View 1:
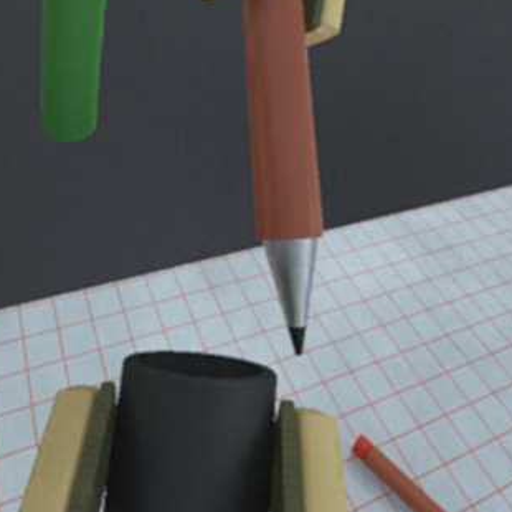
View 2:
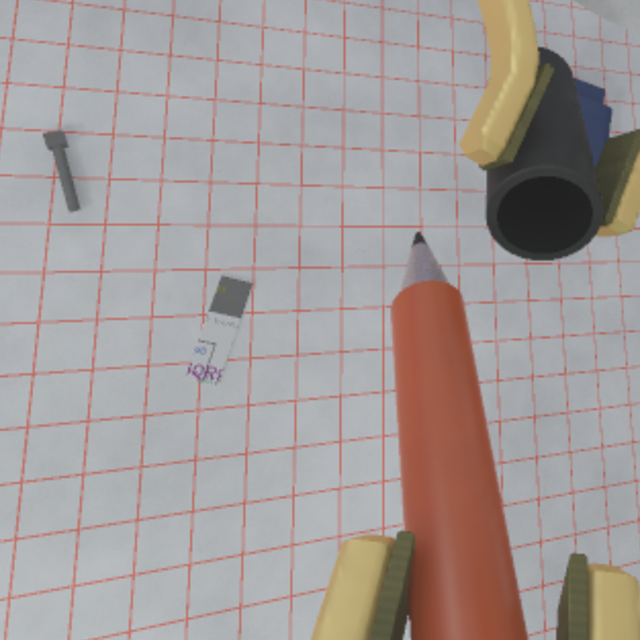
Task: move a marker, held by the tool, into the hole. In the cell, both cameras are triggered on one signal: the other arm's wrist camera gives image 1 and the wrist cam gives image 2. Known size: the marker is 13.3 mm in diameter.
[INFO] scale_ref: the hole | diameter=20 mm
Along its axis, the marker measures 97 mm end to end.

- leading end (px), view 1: (298, 355)
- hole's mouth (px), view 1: (200, 364)
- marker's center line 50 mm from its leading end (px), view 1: (279, 100)
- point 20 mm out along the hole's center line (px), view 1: (212, 234)
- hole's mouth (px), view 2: (545, 216)
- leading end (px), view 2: (418, 234)
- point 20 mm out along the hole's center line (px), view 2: (551, 282)
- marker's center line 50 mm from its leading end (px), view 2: (444, 443)
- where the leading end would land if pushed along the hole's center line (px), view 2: (418, 233)
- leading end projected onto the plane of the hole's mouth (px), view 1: (298, 356)

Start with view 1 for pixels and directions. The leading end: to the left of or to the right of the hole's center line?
right

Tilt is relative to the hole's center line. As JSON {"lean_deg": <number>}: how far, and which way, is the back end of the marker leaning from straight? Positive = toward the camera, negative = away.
{"lean_deg": 6}

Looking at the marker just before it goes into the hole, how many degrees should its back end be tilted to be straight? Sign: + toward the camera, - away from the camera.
-6°

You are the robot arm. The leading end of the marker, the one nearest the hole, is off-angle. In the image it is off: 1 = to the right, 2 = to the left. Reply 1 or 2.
1

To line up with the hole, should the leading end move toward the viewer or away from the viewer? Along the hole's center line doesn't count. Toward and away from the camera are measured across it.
toward

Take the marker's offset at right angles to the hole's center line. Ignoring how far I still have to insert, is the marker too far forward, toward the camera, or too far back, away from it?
It's too far back.

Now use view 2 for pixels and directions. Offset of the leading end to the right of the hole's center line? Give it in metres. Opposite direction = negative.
-0.026
